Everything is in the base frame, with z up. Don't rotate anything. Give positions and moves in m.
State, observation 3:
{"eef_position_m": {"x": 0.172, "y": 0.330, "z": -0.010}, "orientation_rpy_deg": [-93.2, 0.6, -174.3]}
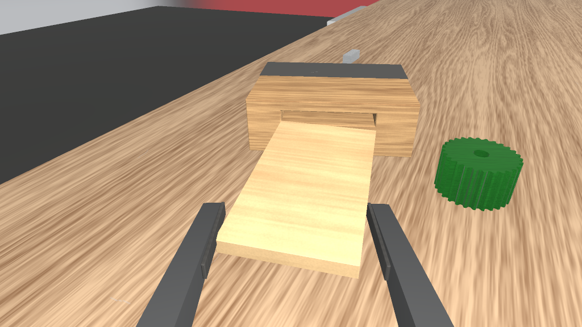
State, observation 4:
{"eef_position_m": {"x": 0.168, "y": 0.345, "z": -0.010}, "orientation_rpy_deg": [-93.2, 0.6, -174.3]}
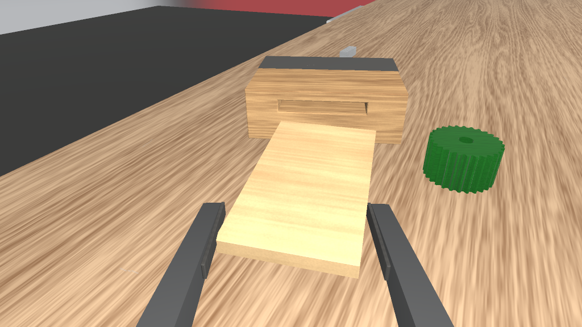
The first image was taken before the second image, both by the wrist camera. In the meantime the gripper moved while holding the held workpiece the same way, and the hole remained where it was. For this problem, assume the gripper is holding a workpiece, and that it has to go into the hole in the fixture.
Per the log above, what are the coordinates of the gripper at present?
{"x": 0.168, "y": 0.345, "z": -0.010}
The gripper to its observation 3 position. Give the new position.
{"x": 0.172, "y": 0.330, "z": -0.010}
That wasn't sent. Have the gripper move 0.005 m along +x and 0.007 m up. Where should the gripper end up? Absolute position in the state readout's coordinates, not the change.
{"x": 0.173, "y": 0.345, "z": -0.003}
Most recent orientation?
[-93.2, 0.6, -174.3]
